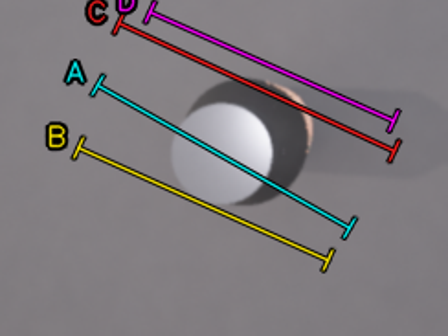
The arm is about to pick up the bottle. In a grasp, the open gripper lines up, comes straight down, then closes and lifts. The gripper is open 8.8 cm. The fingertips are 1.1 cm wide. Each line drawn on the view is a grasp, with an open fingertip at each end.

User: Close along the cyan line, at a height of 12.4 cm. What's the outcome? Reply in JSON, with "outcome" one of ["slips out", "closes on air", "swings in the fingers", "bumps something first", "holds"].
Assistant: {"outcome": "holds"}
